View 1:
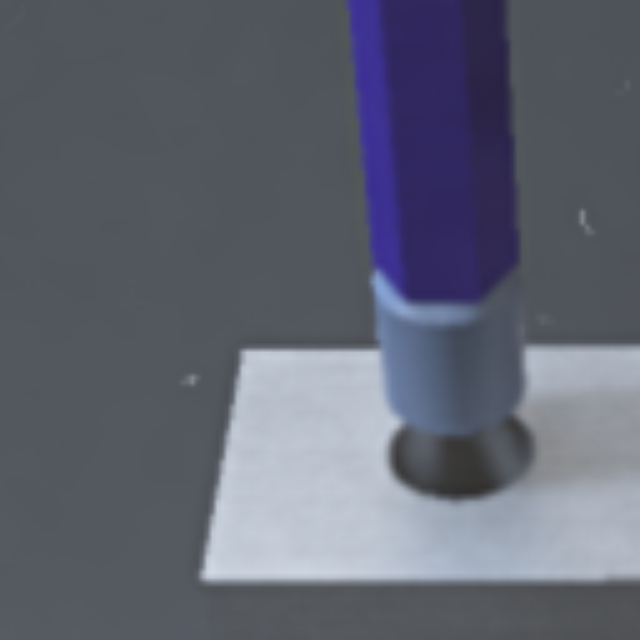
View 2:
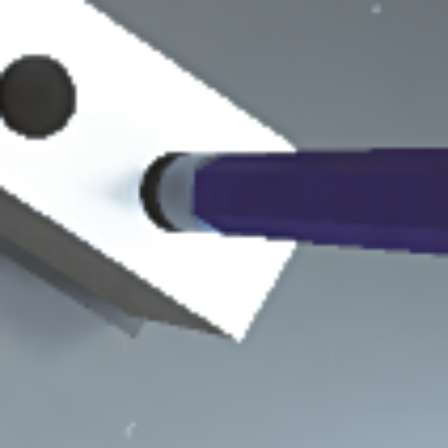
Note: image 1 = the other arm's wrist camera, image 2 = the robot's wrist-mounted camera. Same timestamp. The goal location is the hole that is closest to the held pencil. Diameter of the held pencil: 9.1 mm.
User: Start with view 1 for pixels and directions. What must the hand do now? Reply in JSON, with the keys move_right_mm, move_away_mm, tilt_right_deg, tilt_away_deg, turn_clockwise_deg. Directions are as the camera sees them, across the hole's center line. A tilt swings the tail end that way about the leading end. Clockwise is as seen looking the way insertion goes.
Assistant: {"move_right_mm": 0.1, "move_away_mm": 0.0, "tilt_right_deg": 0, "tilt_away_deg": 0, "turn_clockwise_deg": 0}
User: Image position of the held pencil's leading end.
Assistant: (456, 399)
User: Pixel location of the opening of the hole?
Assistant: (461, 451)
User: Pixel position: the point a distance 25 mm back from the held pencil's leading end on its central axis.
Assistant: (432, 70)
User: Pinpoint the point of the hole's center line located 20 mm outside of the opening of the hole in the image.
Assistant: (441, 200)
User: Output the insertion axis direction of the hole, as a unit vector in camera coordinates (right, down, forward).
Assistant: [0.04, 0.77, 0.64]
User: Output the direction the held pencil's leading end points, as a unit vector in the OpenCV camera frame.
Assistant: [0.04, 0.77, 0.64]
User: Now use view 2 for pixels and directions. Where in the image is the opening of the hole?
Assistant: (179, 192)
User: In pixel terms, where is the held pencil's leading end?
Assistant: (193, 192)
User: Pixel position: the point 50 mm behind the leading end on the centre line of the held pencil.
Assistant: (381, 199)
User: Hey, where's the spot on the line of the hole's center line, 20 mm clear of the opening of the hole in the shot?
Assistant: (243, 194)
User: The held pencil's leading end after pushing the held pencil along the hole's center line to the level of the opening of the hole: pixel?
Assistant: (180, 192)
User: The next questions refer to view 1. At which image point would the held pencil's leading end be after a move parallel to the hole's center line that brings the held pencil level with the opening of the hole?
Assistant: (460, 451)
